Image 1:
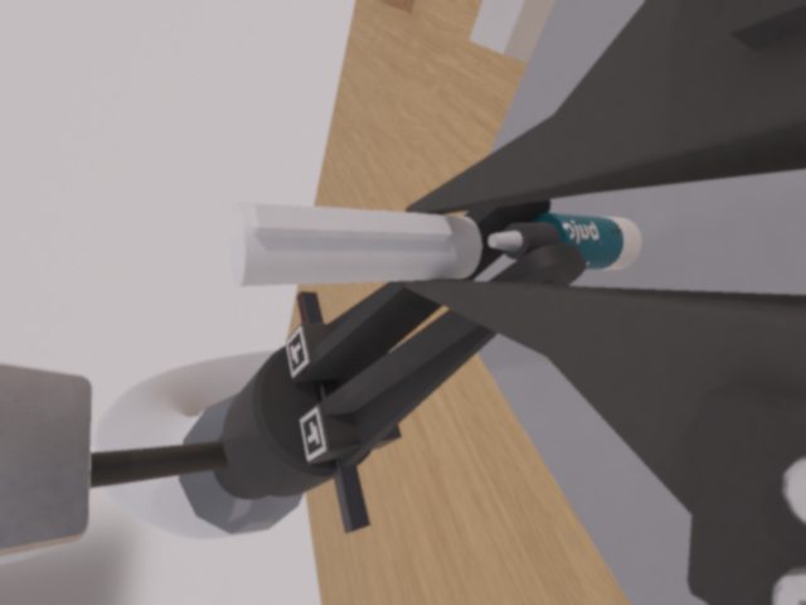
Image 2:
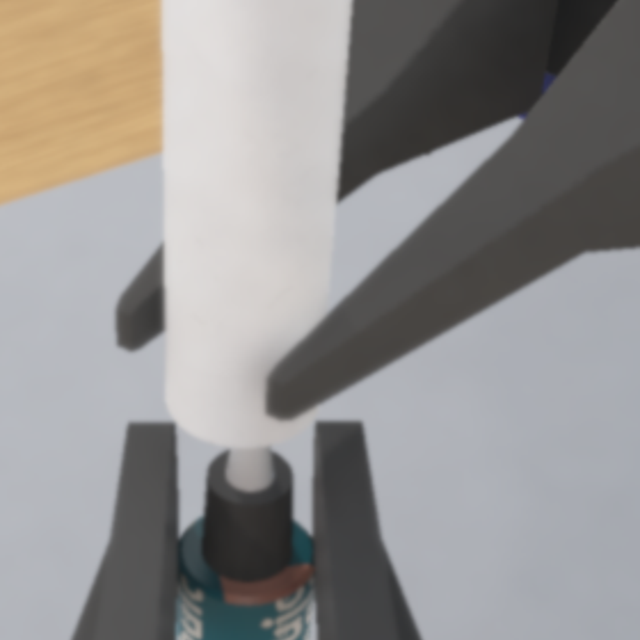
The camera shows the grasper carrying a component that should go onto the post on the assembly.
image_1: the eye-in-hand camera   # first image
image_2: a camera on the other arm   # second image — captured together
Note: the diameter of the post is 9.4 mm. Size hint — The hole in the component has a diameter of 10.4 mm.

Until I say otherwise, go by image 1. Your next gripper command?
Move the component 1.7 mm up in the image and 3.9 mm towards the camera. Then guide it straight on.
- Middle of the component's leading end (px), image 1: [461, 247]
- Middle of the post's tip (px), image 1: [493, 240]
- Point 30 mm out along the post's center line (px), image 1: [375, 237]
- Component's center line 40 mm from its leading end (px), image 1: [284, 245]
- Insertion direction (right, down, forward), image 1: [0.84, -0.06, 0.53]
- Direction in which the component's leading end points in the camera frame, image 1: [0.84, -0.06, 0.53]
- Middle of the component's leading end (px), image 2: [243, 399]
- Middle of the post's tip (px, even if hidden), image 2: [252, 421]
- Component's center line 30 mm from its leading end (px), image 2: [253, 96]
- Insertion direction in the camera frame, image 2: [-0.03, 0.73, 0.68]
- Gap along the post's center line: 5.9 mm
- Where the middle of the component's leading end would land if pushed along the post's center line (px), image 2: [241, 449]
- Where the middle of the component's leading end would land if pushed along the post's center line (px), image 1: [480, 247]

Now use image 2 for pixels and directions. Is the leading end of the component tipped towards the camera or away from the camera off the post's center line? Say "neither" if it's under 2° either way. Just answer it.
neither
